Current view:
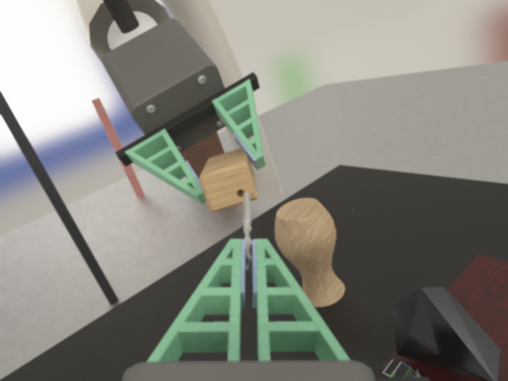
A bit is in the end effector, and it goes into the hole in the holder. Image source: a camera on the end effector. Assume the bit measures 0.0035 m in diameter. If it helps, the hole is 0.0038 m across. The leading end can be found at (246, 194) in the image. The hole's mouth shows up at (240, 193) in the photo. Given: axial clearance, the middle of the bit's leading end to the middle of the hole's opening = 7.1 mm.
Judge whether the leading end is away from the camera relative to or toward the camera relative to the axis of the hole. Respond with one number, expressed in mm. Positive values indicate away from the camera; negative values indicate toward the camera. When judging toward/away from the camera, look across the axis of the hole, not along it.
-1.3
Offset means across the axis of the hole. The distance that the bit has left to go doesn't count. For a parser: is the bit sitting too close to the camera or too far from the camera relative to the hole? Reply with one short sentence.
It is too close to the camera.
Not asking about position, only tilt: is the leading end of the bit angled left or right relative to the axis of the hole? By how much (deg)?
0 degrees
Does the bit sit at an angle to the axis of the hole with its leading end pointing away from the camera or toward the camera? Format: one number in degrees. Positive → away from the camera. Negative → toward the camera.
-19
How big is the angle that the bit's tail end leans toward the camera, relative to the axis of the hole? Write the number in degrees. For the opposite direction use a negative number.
-19
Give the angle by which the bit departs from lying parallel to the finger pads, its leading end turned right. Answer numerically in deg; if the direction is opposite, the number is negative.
-2
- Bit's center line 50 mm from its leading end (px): (249, 271)
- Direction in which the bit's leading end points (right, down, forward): [-0.04, -0.56, 0.83]
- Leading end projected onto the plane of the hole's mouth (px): (246, 191)
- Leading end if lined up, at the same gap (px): (240, 197)
